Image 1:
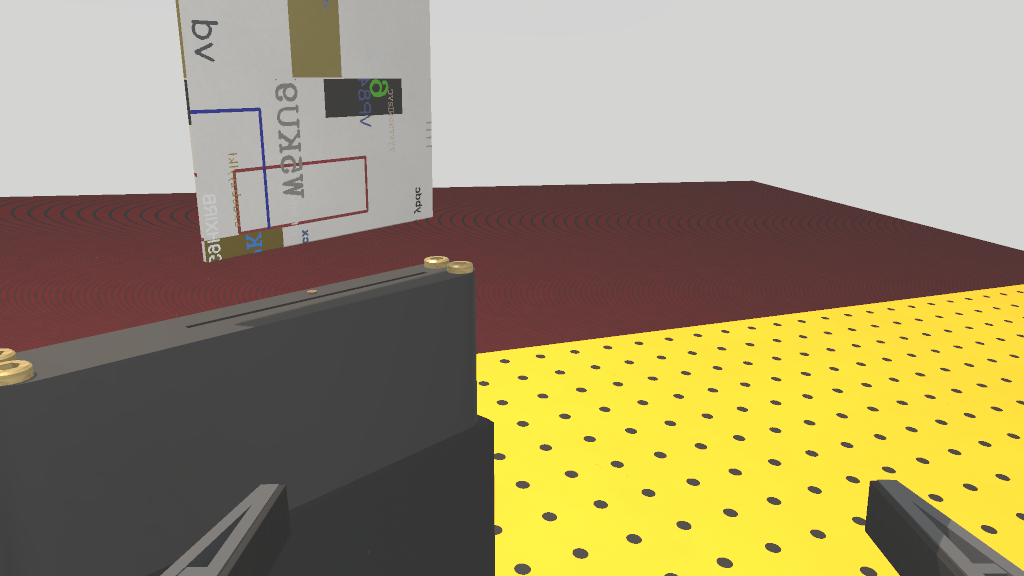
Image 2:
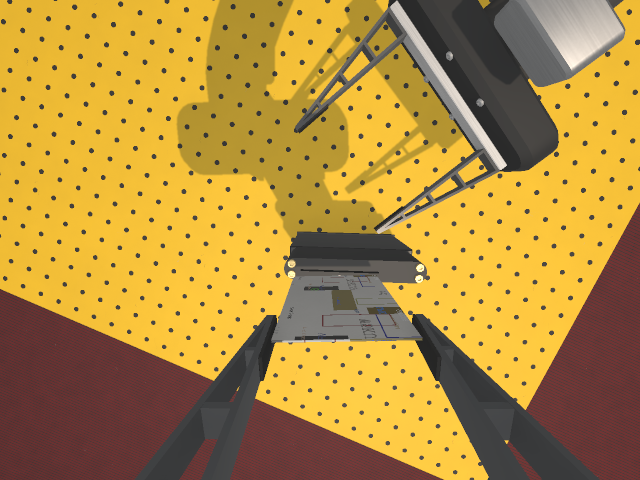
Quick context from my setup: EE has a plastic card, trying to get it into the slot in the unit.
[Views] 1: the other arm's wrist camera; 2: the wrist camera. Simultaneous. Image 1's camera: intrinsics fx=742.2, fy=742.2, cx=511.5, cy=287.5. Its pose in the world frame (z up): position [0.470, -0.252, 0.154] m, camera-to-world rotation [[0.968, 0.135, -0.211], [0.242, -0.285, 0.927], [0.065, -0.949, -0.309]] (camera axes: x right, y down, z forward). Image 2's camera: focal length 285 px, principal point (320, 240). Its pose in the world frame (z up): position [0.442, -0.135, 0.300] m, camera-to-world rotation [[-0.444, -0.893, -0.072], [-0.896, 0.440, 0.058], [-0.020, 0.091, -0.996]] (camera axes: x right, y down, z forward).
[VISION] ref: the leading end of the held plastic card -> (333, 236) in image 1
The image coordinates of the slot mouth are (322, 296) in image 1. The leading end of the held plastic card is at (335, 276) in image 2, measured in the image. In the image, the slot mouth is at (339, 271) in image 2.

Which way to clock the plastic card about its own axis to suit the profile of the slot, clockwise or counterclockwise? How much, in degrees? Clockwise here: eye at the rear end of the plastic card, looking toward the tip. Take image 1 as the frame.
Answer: 3° clockwise
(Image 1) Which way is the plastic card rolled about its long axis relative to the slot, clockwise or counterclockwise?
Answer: counterclockwise
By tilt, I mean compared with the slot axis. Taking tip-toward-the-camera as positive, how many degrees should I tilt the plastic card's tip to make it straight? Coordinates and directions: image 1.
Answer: 2 degrees
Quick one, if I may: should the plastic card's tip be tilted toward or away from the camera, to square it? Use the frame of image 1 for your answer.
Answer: Toward
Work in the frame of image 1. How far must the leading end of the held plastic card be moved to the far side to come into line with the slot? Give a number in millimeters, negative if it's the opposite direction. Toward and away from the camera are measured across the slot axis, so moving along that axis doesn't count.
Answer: -2
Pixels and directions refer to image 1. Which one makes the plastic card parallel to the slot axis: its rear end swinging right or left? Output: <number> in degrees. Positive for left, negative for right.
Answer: 0
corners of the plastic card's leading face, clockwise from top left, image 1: (211, 260), (425, 217), (428, 218), (214, 261)
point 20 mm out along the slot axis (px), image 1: (315, 195)
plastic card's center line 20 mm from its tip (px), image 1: (328, 133)
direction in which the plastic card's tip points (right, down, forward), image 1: [-0.02, 0.96, 0.29]
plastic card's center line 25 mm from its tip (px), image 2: (337, 288)
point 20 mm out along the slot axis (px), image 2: (341, 280)
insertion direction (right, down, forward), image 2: [0.02, -0.18, 0.98]
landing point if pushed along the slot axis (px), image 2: (334, 271)
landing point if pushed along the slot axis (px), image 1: (337, 292)
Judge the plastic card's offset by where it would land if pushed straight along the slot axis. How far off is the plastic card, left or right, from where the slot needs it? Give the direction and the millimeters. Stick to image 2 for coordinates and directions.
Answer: 4 mm left
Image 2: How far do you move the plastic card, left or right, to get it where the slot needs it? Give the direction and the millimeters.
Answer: 4 mm right
